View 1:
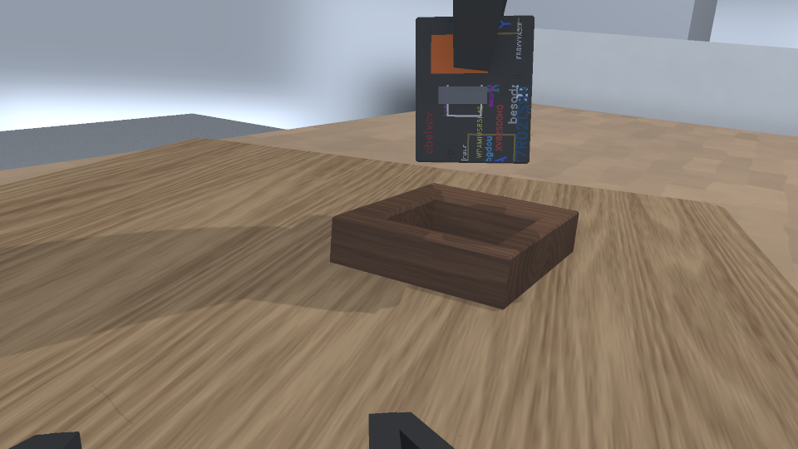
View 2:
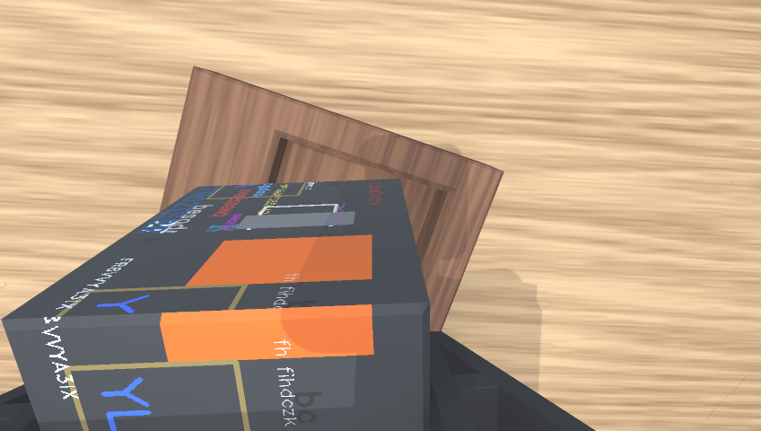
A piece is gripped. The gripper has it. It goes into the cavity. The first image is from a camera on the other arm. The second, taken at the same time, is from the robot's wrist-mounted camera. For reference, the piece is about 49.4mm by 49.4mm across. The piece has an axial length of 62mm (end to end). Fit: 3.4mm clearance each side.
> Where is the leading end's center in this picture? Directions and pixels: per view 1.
(474, 155)
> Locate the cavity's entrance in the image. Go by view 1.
(462, 217)
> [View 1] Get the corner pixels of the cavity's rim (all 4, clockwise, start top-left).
(380, 216), (435, 196), (538, 217), (495, 242)
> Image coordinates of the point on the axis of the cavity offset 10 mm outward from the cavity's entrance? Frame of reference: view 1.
(464, 196)
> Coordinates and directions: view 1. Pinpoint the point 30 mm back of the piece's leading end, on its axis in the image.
(475, 90)
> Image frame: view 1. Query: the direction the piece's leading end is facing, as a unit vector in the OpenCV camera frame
[0.01, 0.97, 0.23]
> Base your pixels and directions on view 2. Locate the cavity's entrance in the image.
(339, 247)
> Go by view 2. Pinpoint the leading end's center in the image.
(308, 272)
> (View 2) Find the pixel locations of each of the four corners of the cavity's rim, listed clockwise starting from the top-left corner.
(279, 137), (449, 193), (392, 344), (233, 299)
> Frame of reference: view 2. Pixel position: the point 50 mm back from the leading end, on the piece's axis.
(263, 414)
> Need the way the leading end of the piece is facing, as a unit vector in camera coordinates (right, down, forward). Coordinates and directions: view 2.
[-0.02, -0.32, 0.95]
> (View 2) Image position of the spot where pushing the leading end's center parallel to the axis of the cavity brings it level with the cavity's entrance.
(318, 241)
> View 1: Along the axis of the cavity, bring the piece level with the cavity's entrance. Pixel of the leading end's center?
(467, 214)
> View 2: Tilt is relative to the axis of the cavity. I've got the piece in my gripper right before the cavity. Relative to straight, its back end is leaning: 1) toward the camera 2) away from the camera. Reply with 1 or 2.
2
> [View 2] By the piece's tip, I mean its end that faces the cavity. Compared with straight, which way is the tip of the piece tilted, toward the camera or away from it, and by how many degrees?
Toward the camera, 6°
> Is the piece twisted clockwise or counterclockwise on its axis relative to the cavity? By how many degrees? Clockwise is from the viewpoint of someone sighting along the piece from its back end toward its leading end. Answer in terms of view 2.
counterclockwise, 21°
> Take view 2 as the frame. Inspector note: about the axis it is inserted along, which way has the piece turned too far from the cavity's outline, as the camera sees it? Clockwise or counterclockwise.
counterclockwise
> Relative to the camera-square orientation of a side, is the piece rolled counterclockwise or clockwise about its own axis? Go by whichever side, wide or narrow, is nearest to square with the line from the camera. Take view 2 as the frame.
counterclockwise
